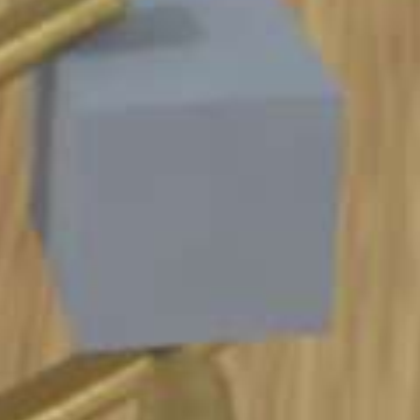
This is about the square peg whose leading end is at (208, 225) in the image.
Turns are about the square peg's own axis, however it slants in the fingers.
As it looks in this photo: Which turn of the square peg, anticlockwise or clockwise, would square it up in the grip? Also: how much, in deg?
29 degrees anticlockwise
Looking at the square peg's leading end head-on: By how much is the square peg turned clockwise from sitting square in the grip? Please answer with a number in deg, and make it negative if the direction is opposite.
29
